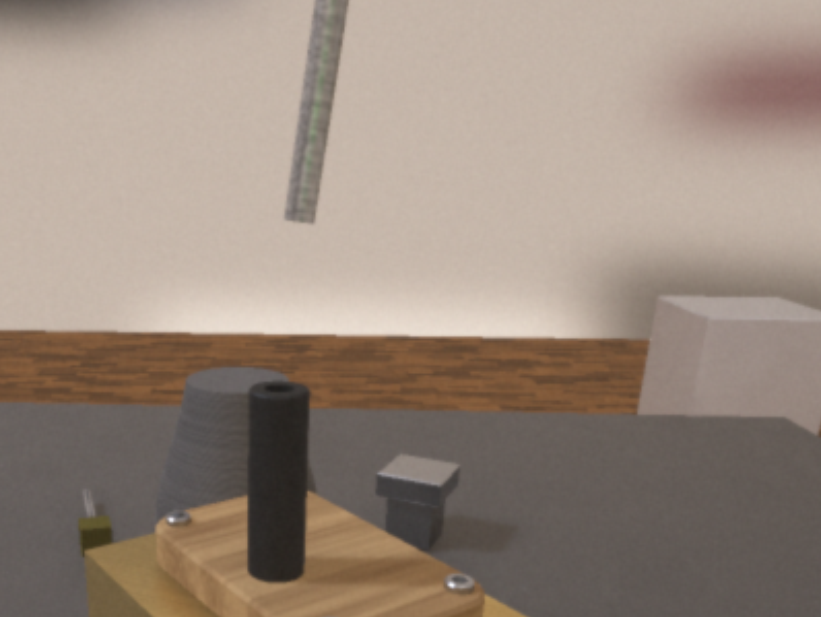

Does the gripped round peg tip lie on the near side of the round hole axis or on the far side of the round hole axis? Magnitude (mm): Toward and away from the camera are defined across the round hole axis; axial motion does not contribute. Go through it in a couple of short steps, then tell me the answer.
Lower end at (298, 222), round hole at (279, 388)
Gap along the axis ≈ 27.8 mm
Pushed straight in, it lands at (294, 391)
Its miss has a component of 2.4 px to the near side
Scale that way ≈ 1.54 px/mm
Offset = 2.4 / 1.54 = 1.6 mm
So: near side, 1.6 mm
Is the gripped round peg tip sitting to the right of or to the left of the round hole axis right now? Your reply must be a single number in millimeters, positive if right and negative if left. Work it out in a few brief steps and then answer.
Lower end at (298, 222), round hole at (279, 388)
Gap along the axis ≈ 27.8 mm
Pushed straight in, it lands at (294, 391)
Its miss has a component of 15.6 px right
Scale that way ≈ 5.81 px/mm
Offset = 15.6 / 5.81 = 2.7 mm
So: 2.7
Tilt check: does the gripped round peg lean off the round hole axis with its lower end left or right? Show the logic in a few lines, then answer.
Lower end at (298, 222)
20 mm back along its center line: (319, 86)
If it were straight, that would be at (302, 84)
The difference has a component of 17.2 px right
At about 6.6 px/mm, that's 17.2 / 6.6 = 2.6 mm
Its top leans asin(2.6 / 20) = 7° that way, so its lower end points left
So: left
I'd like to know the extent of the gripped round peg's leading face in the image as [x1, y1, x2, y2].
[283, 219, 314, 224]
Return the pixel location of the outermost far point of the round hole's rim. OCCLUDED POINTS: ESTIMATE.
(279, 384)
